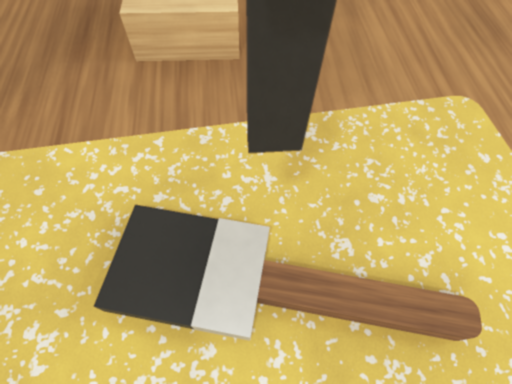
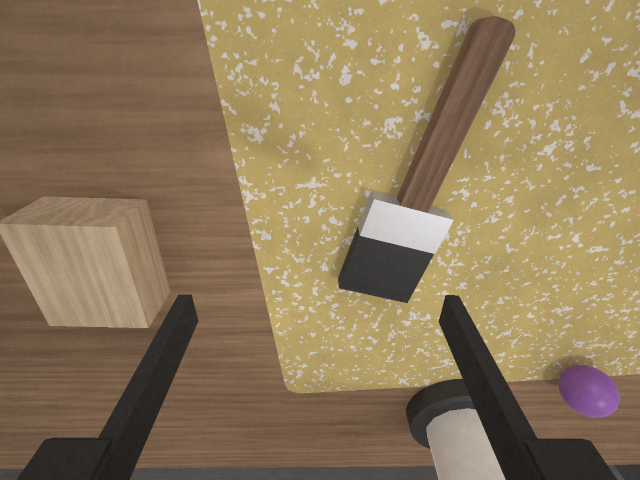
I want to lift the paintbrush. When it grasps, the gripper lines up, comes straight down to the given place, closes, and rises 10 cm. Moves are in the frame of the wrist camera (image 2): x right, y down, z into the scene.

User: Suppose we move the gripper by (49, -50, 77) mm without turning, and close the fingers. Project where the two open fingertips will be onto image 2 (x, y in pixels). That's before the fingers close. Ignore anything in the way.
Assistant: (324, 199) and (475, 200)

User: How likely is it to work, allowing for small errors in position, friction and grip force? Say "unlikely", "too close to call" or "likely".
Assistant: likely

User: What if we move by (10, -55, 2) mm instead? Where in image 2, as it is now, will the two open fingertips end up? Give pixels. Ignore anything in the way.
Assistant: (223, 161) and (465, 163)

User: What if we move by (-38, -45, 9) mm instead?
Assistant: (110, 190) and (339, 191)

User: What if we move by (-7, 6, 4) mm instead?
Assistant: (180, 320) and (419, 321)

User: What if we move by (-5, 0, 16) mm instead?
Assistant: (197, 299) and (415, 300)

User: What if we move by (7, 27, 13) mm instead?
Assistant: (223, 367) and (446, 368)

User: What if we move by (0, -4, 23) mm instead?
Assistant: (215, 287) and (422, 288)

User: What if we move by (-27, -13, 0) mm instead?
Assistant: (123, 271) and (369, 272)
